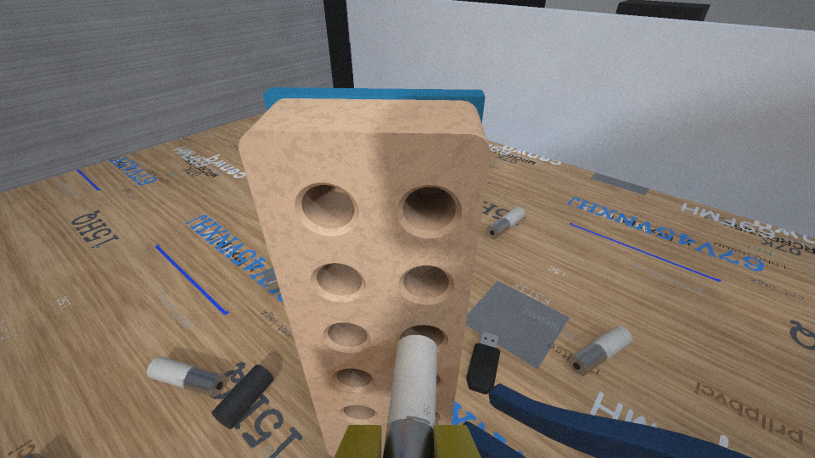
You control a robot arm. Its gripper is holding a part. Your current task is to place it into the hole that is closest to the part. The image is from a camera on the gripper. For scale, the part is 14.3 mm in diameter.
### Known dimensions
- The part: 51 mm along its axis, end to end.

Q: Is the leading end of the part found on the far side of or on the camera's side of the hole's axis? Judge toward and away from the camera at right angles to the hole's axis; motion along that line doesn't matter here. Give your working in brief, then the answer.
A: Tip at [417, 346], hole at [423, 340]
Gap along the axis ≈ 3.7 mm
Pushed straight in, it lands at [417, 337]
Its miss has a component of 2.6 px towards the camera
Scale that way ≈ 1.7 px/mm
Offset = 2.6 / 1.7 = 1.5 mm
=> Camera's side

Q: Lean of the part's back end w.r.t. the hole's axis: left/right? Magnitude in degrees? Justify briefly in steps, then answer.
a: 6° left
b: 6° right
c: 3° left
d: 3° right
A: Tip at [417, 346]
30 mm back along its center line: [410, 433]
If it were straight, that would be at [415, 433]
The difference has a component of 5.2 px left
At about 3.41 px/mm, that's 5.2 / 3.41 = 1.5 mm
Its back end leans asin(1.5 / 30) = 3° that way, so its tip points right
=> c
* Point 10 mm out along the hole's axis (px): [423, 364]
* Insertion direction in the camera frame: [0.04, -0.60, 0.80]
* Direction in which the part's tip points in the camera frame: [0.09, -0.60, 0.80]
